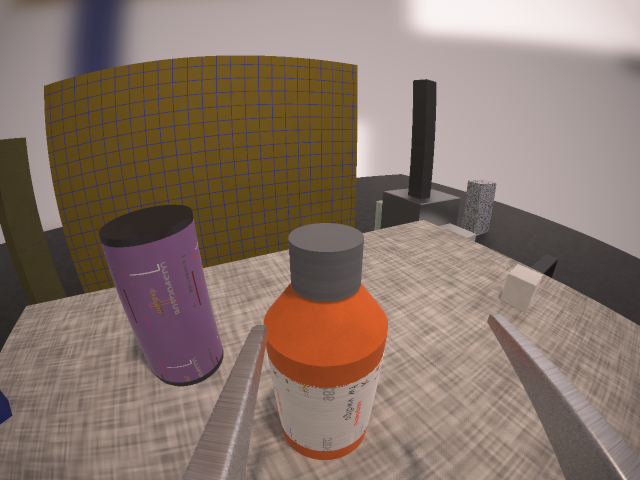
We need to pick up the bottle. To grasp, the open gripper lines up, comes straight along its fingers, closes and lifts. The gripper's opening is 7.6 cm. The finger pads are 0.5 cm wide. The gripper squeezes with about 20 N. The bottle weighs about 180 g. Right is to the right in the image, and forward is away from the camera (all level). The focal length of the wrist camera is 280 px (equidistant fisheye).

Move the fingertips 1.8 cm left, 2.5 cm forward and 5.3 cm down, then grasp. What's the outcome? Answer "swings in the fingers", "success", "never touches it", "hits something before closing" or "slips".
success

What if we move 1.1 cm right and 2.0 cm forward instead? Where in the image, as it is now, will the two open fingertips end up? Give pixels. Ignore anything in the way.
(306, 294) and (487, 286)

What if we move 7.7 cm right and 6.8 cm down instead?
(442, 420) and (548, 389)

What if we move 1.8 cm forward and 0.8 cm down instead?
(277, 313) and (462, 306)

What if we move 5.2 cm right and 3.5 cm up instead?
(450, 224) and (601, 228)

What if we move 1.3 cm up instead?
(263, 296) and (498, 288)

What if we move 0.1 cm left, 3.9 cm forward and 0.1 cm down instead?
(280, 272) and (446, 269)

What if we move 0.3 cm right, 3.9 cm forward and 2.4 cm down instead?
(291, 313) and (444, 308)

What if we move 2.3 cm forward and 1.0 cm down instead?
(279, 311) and (457, 304)
